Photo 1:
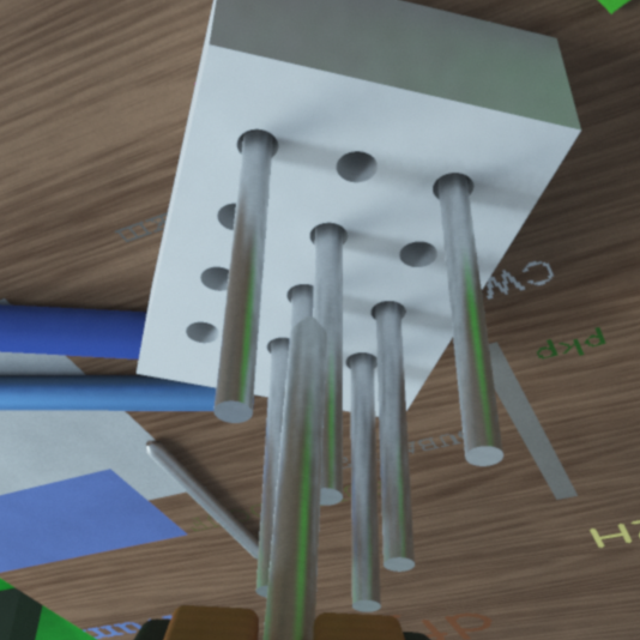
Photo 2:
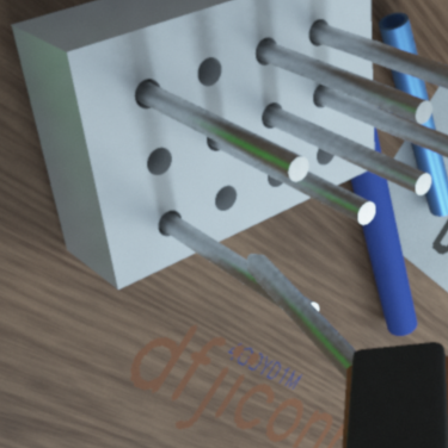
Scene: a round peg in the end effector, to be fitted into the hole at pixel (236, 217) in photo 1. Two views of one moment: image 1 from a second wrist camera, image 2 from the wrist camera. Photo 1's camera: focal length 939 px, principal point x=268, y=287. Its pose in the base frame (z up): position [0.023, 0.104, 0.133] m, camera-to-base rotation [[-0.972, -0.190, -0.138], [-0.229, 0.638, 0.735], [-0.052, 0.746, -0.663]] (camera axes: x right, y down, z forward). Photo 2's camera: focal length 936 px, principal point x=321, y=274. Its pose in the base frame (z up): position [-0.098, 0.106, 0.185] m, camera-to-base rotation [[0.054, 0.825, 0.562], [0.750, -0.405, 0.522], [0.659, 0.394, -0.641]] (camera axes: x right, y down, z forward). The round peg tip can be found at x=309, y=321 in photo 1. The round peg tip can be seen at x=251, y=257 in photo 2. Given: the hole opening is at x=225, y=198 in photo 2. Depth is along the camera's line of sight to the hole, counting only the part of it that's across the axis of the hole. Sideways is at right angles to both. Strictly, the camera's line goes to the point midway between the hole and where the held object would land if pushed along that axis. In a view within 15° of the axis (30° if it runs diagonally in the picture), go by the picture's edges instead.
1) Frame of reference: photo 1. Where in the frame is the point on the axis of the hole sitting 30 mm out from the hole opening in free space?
x=220, y=364

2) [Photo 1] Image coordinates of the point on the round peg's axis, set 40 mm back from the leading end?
x=291, y=599

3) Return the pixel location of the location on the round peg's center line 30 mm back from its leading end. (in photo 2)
x=332, y=344

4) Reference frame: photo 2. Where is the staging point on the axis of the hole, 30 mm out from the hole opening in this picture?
x=309, y=246

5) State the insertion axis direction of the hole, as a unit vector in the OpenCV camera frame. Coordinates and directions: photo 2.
[-0.66, -0.39, 0.64]

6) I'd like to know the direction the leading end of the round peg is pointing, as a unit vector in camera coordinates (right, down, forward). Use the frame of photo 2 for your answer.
[-0.52, -0.51, 0.68]

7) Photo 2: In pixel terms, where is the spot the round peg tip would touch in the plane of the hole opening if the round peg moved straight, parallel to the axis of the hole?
x=153, y=196

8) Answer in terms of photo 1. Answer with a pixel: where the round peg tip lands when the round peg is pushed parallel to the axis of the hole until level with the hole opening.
x=314, y=142

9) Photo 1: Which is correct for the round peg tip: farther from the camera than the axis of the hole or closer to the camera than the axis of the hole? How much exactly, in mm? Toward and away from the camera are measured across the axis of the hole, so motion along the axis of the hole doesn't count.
closer, 16.8 mm

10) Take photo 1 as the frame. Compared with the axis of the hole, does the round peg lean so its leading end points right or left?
right

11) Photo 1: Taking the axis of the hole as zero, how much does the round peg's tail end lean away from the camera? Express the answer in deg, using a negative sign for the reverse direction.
-11

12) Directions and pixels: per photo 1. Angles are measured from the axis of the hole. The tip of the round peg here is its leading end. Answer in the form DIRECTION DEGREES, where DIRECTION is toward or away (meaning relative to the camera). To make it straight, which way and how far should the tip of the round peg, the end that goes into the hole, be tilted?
toward 11

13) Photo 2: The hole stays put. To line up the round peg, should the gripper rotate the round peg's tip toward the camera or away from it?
Rotate the tip 4° toward the camera.

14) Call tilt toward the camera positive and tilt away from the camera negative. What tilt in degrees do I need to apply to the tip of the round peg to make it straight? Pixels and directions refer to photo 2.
+4°

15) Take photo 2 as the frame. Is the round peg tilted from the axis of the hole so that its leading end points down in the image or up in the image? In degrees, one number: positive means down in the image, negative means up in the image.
-10

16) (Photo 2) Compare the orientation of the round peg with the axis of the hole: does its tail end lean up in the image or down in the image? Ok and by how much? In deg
down, 10°

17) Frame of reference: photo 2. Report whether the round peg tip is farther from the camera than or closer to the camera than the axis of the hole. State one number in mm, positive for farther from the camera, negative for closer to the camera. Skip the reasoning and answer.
-18.5

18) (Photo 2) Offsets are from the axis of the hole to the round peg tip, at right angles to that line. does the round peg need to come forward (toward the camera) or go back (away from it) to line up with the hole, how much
back, 18.5 mm
